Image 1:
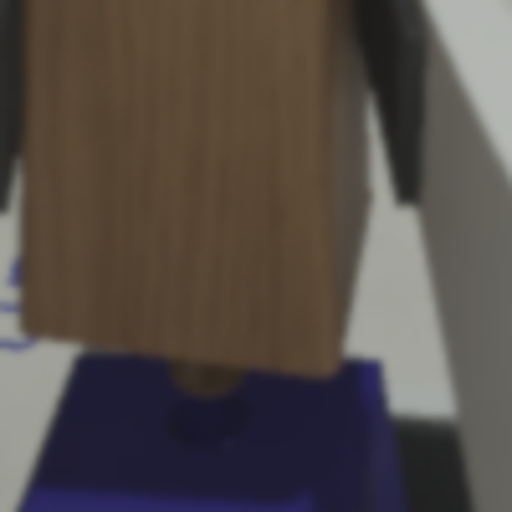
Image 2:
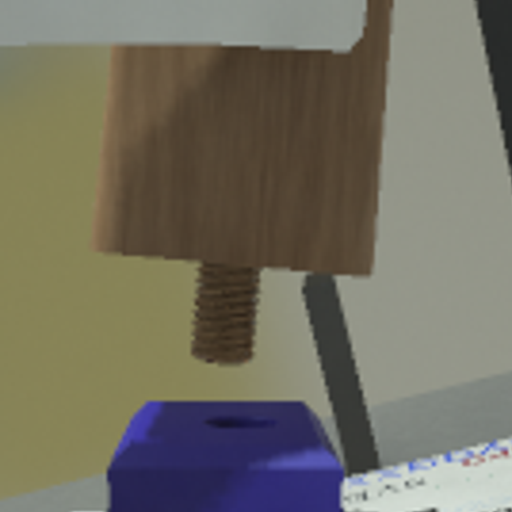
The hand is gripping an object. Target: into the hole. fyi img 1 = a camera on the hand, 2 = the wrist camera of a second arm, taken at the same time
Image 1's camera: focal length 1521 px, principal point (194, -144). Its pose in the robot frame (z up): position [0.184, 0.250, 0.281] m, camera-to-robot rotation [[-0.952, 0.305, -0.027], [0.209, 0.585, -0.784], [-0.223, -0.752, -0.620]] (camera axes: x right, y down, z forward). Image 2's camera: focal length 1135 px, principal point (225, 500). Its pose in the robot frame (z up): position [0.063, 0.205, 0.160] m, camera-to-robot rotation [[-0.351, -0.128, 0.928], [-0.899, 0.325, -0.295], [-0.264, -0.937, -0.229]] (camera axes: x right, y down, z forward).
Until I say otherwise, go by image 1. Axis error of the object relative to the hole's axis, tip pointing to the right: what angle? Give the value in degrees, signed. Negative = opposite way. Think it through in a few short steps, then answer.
Tip at (207, 371)
30 mm back along its center line: (203, 116)
If it were straight, that would be at (152, 130)
The difference has a component of 52.8 px to the right
At about 10.55 px/mm, that's 52.8 / 10.55 = 5.0 mm
Its back end leans asin(5.0 / 30) = 10° that way, so its tip points to the left
=> -10

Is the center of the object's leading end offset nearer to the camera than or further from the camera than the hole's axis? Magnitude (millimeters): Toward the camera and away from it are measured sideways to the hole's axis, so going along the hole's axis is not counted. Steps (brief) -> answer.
Image 1: tip at (207, 371), hole at (207, 415)
Image 2: tip at (221, 356), hole at (240, 422)
Let g be the gap along the axis, d the offset away from image 1's camera, and s the offset to the right in image 1
s ≈ 1.0 mm
In image 1 it looks 4.0 mm out along the axis: 0.72 g + 0.69 d = 4.0
In image 2 it looks -2.4 mm across the axis (right is positive): 0.93 d + 0.37 s = -2.4
Solving: g = 8.4 mm, d = -3.0 mm
=> 3.0 mm nearer
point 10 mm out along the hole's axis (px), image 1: (190, 343)
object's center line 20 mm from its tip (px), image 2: (236, 187)
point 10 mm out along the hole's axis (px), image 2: (241, 341)
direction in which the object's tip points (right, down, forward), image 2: [-0.09, 0.92, 0.37]
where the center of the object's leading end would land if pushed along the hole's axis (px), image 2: (221, 424)
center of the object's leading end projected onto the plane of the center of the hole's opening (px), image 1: (221, 433)
